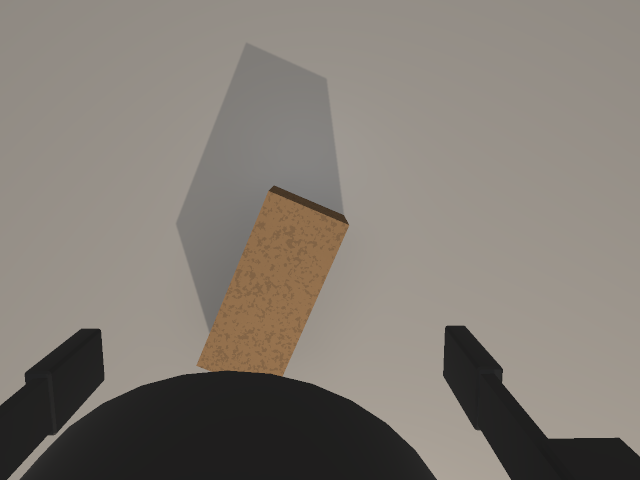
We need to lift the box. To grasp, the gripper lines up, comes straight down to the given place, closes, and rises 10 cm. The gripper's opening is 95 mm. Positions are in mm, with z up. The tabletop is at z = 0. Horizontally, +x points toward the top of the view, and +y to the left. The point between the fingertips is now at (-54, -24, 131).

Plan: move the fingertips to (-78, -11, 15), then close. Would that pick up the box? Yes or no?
Yes

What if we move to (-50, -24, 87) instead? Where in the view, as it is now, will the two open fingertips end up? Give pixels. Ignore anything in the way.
(150, 296) and (413, 294)

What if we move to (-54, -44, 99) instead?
(198, 317) and (476, 315)

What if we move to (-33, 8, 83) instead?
(61, 248) and (324, 246)

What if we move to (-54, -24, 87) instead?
(150, 307) and (413, 306)

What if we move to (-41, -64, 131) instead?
(247, 308) and (588, 306)

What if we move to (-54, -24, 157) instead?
(60, 397) and (471, 392)

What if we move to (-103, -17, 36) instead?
(173, 376) and (373, 374)

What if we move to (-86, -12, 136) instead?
(62, 470) and (401, 465)
